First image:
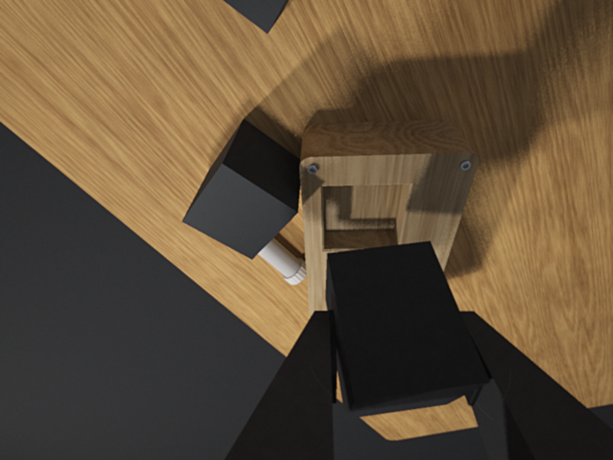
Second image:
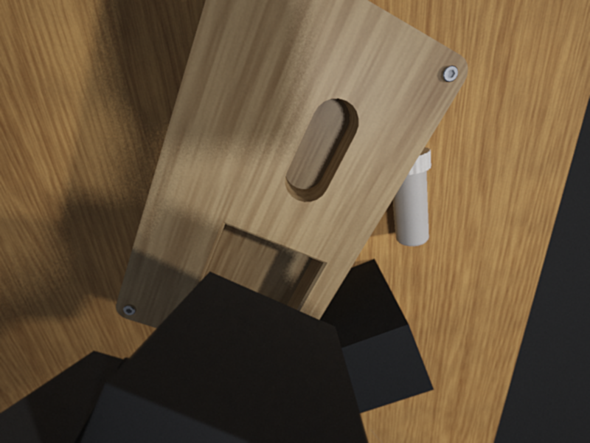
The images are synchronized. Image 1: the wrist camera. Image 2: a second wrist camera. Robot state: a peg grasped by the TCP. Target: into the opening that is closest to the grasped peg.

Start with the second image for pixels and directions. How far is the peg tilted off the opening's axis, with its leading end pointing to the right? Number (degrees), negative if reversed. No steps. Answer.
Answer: 4

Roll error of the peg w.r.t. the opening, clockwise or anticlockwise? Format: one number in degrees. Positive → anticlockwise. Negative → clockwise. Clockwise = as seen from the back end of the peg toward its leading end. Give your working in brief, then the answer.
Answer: Across its leading end, its midline runs from [183, 331] to [306, 384]
Matched to the opening, that would run from [183, 331] to [306, 383]
So it's rolled about 0°
=> 0

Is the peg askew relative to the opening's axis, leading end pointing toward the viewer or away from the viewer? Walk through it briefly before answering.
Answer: Leading end at [245, 358]
20 mm back along its center line: [231, 409]
If it were straight, that would be at [235, 429]
The difference has a component of 16.4 px toward the viewer
At about 3.04 px/mm, that's 16.4 / 3.04 = 5.4 mm
Its back end leans asin(5.4 / 20) = 16° that way, so its leading end points away from the viewer
=> Away

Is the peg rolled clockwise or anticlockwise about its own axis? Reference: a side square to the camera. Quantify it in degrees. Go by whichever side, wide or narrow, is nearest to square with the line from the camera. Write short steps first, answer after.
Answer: Across its leading end, its midline runs from [183, 331] to [306, 384]
Square to the camera, that would run from [179, 341] to [310, 374]
So it's rolled about 10° clockwise
=> 10° clockwise
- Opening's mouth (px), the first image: [363, 220]
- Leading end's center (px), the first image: [372, 272]
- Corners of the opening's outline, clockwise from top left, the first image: [322, 187], [410, 185], [398, 249], [324, 250]
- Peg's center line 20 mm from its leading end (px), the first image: [384, 319]
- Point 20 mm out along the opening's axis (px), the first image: [368, 248]
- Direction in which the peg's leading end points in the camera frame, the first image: [-0.12, -0.80, 0.59]
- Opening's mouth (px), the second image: [255, 286]
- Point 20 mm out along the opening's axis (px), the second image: [250, 322]
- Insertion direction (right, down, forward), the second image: [-0.03, -0.40, 0.92]
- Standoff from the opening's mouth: 34.2 mm
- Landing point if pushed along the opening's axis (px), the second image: [255, 286]
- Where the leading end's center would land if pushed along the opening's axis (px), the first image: [363, 220]

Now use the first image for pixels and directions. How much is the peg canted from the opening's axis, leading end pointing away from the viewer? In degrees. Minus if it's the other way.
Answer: -15

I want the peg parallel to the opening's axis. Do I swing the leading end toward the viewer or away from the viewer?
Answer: Away
